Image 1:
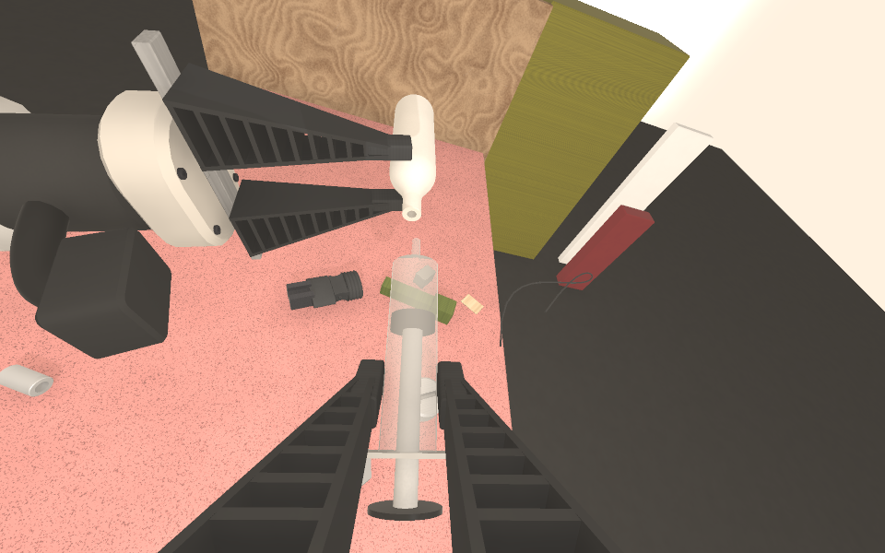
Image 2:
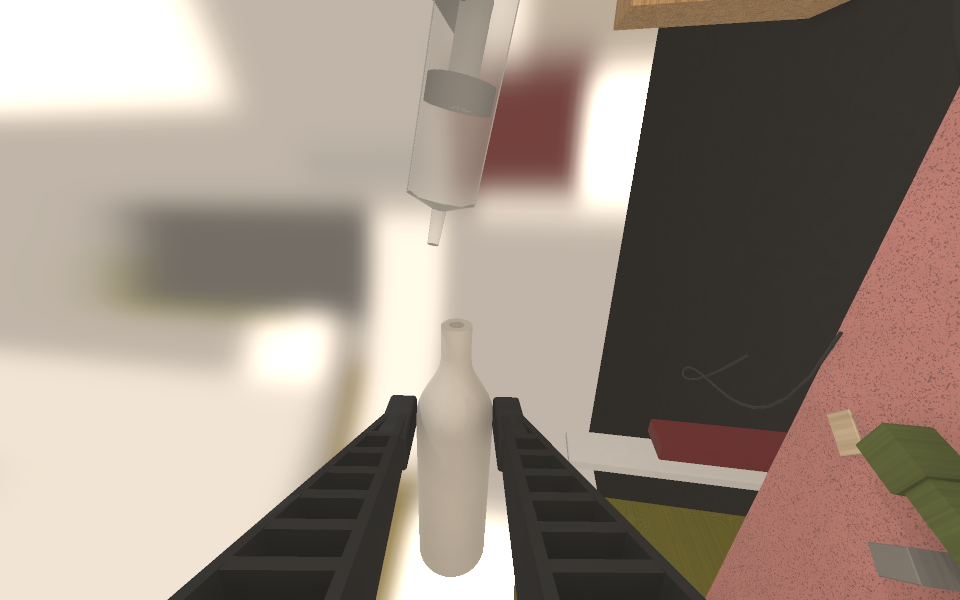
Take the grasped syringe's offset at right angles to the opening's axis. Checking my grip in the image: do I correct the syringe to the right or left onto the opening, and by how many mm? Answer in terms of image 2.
Right, 7.4 mm
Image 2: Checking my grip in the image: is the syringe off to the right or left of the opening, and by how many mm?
Left, 7.4 mm
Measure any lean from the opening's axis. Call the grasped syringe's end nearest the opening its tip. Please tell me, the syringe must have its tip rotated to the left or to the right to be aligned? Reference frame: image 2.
To the right.
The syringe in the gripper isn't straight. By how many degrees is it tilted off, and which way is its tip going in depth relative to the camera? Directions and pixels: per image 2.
2°, tip away from the camera
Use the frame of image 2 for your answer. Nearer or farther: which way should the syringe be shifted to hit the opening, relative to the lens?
Nearer
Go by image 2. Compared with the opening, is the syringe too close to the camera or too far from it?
Too far
